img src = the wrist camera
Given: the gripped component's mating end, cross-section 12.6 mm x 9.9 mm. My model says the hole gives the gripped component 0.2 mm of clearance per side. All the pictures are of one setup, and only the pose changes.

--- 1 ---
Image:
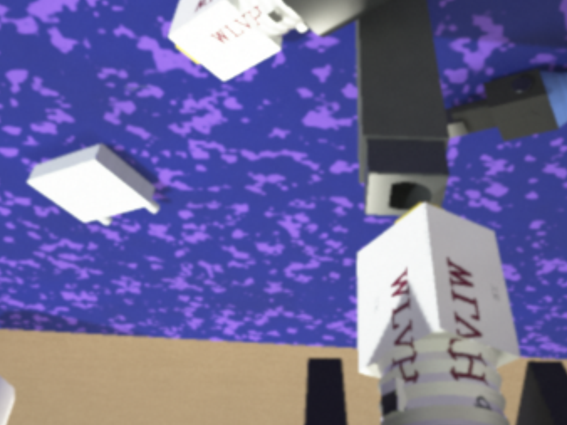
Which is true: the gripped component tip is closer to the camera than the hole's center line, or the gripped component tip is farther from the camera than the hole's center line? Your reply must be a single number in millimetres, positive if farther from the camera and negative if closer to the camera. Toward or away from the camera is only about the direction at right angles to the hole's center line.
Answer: -3.1
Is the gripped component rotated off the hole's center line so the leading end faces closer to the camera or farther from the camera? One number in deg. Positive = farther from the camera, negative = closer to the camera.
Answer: 2.7

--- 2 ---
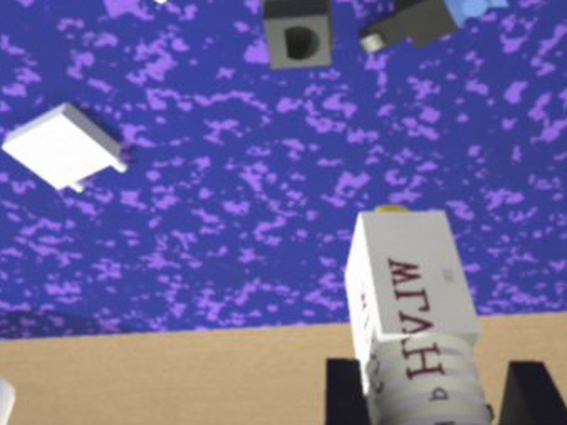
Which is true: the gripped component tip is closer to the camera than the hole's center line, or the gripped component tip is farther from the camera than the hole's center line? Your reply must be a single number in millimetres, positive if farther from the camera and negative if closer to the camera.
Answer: 13.1
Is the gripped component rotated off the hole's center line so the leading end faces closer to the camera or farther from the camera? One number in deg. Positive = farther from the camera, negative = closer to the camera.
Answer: -1.2

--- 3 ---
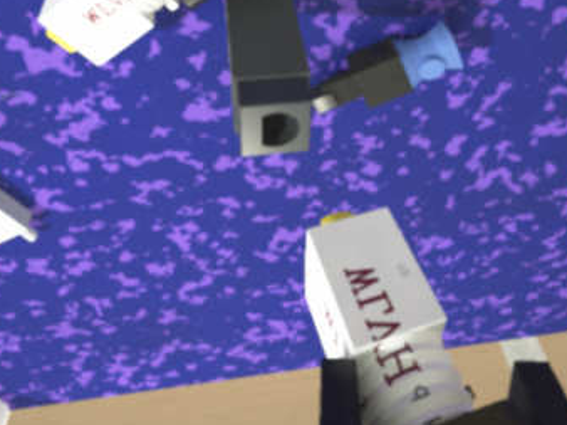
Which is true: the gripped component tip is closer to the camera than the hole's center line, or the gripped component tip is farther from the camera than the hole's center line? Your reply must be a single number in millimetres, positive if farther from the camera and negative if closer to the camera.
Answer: 5.9
